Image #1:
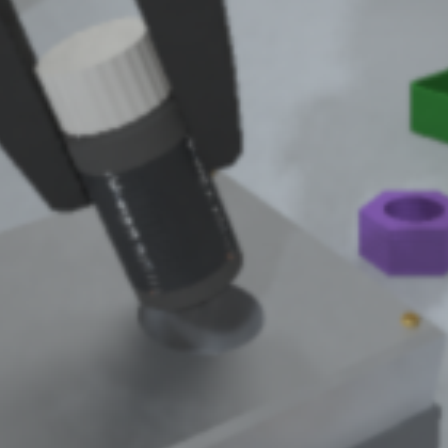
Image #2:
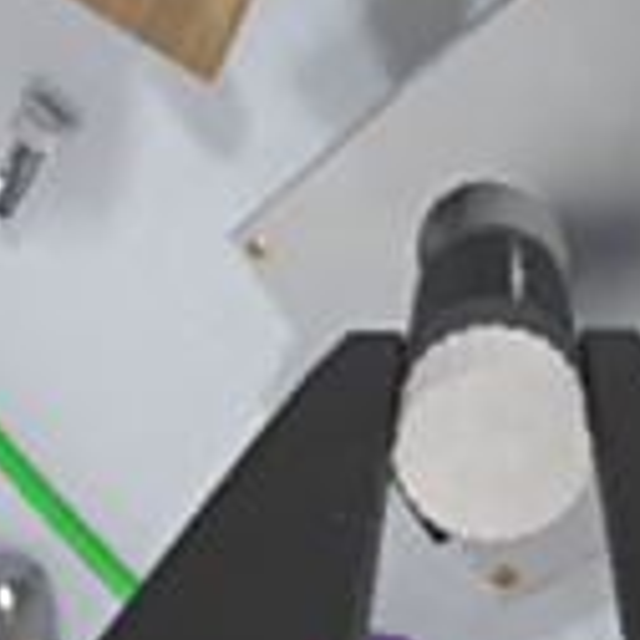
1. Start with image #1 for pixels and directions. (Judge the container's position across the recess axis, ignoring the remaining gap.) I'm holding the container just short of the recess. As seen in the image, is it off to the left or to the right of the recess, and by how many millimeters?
To the left, 1.9 mm
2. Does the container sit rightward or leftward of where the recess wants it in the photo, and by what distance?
Leftward, 1.9 mm
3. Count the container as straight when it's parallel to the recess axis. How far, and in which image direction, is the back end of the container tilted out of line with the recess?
22° to the left
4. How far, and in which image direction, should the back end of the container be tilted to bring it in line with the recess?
22° to the right
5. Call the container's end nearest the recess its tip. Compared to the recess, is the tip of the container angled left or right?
Right.
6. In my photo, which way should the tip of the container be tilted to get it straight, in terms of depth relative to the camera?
Away from the camera
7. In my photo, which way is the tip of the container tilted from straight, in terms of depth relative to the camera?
Toward the camera
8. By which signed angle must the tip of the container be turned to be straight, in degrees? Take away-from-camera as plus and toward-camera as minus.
+2°
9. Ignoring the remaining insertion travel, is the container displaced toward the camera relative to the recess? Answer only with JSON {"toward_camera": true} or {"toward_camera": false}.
{"toward_camera": false}
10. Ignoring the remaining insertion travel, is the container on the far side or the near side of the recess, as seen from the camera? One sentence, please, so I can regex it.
It is on the far side.
